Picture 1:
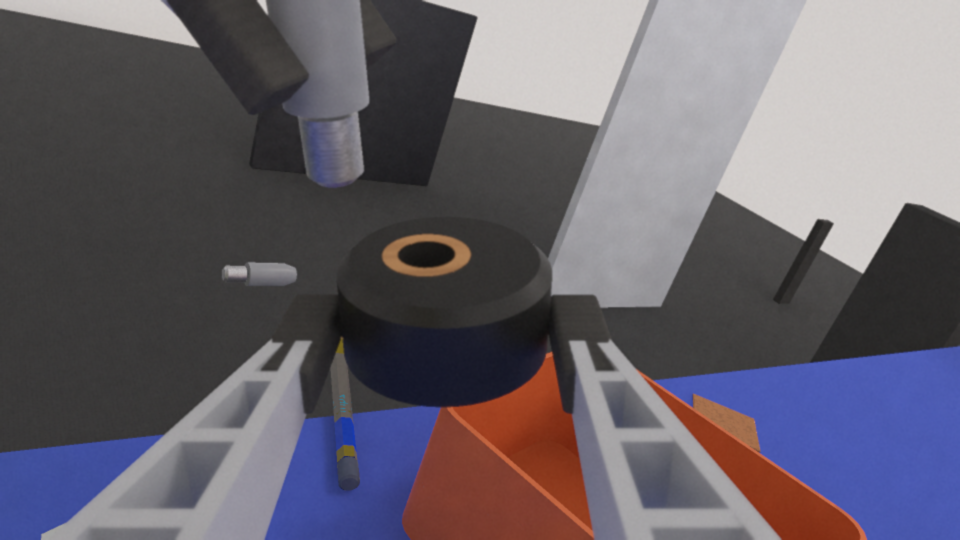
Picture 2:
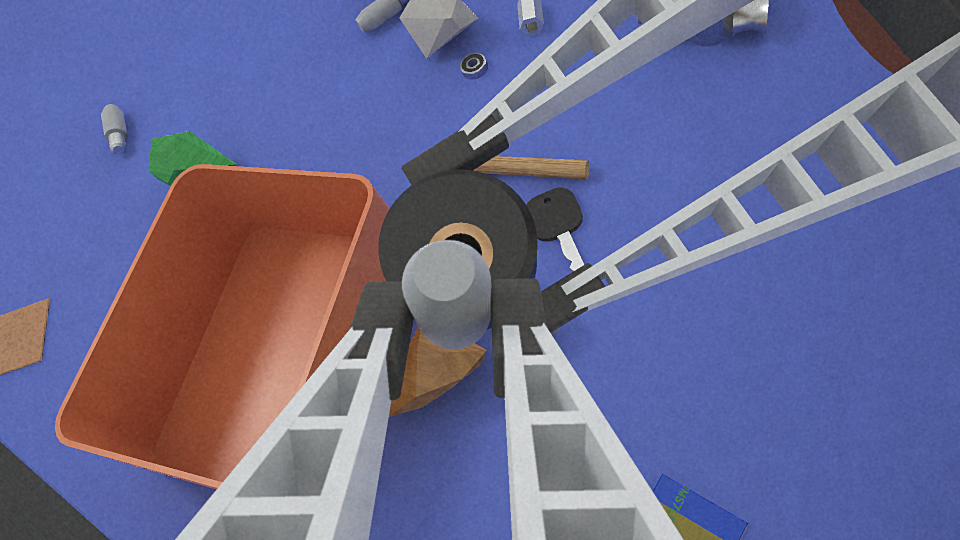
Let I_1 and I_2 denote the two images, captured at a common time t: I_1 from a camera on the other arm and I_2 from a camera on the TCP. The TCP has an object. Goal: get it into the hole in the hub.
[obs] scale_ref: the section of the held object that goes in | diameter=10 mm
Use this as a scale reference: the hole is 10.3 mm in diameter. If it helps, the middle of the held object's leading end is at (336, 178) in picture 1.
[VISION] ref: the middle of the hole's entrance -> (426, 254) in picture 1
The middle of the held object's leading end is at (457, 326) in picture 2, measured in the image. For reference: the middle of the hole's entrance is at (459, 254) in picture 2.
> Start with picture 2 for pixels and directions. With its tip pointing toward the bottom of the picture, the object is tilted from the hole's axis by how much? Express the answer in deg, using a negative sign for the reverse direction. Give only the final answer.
0
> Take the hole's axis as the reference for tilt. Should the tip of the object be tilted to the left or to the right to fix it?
The tip should be tilted to the right.
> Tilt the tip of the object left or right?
Right
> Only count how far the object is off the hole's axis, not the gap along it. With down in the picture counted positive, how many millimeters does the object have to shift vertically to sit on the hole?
-18.9 mm
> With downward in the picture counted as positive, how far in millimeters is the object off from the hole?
+18.9 mm
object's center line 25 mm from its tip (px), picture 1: (317, 36)
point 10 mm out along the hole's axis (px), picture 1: (425, 202)
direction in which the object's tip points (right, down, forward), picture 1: [0.01, 0.84, 0.54]
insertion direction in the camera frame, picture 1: [-0.01, 0.87, 0.49]
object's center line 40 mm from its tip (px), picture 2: (445, 277)
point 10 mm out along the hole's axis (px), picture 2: (455, 241)
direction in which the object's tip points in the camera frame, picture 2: [0.01, 0.27, 0.96]
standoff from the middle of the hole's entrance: 10.3 mm
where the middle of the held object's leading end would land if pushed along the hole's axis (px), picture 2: (461, 334)
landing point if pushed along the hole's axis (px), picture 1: (341, 230)
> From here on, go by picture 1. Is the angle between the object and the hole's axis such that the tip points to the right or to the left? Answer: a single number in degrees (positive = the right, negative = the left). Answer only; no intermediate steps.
2
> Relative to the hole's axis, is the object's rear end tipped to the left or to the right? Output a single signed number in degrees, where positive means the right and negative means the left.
-2
